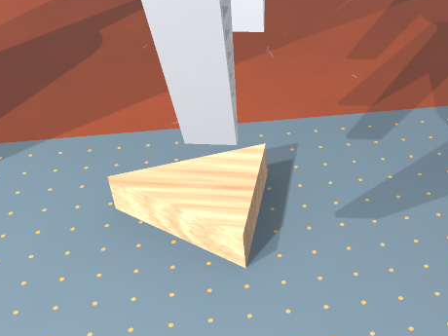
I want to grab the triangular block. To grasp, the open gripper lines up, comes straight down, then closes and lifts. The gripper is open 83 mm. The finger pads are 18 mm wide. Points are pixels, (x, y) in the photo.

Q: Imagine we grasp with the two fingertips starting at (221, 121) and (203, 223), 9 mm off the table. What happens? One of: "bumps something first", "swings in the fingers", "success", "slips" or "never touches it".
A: bumps something first
